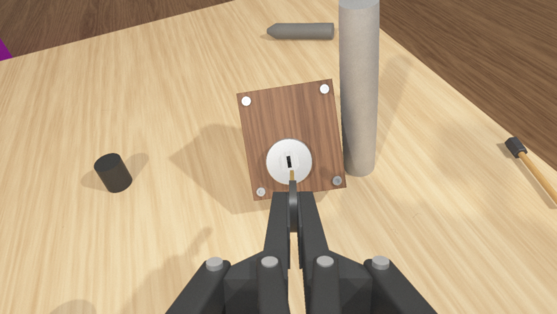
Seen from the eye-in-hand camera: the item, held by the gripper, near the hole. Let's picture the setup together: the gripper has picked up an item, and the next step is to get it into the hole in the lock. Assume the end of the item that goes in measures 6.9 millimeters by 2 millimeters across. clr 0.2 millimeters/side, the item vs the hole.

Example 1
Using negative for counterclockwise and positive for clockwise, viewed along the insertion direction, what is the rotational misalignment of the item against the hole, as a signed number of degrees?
+8°
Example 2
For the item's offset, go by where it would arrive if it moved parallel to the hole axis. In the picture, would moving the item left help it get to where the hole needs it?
Yes
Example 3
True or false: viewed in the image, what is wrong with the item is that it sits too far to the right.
True
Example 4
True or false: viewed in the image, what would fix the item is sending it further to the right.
False
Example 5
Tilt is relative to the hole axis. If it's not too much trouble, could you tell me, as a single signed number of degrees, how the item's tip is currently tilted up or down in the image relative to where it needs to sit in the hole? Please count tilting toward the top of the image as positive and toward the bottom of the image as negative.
+10°
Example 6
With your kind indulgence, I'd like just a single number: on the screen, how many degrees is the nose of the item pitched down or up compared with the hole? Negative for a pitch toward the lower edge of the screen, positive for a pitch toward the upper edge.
+10°
